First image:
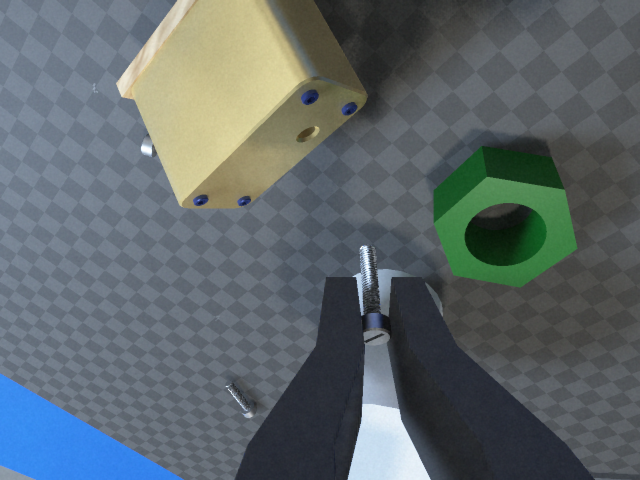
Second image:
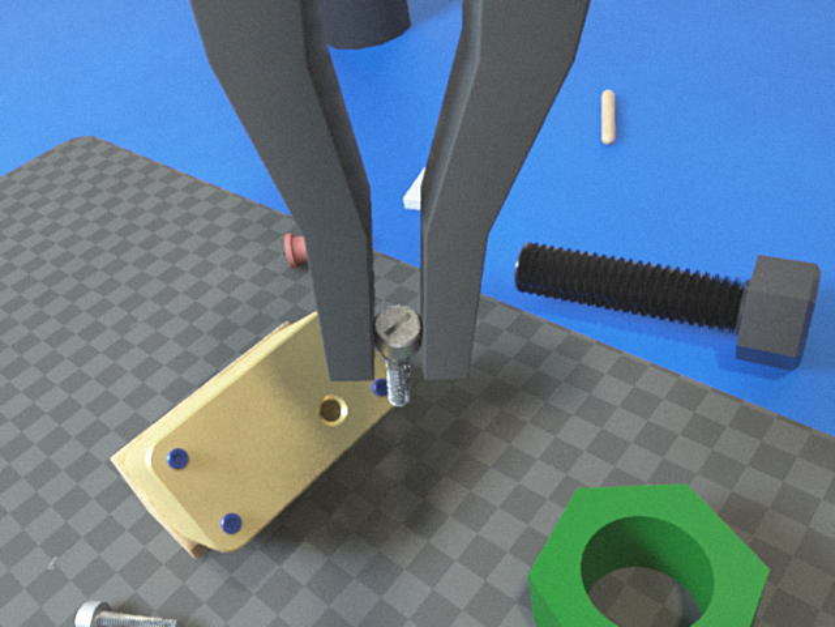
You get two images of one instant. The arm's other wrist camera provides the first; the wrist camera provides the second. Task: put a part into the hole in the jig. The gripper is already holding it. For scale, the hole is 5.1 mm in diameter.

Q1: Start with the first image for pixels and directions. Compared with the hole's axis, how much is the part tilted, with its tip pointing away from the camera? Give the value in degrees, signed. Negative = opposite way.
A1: 28
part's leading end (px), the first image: (367, 249)
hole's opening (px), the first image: (307, 134)
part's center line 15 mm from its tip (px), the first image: (371, 302)
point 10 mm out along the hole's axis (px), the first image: (324, 166)
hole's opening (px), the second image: (332, 410)
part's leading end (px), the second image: (399, 396)
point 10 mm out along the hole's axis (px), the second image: (349, 406)
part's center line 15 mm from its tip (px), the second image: (398, 354)
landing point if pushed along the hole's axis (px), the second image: (332, 410)
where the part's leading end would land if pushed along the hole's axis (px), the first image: (307, 134)
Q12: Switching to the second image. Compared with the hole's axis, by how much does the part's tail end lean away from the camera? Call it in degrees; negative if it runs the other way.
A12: -21
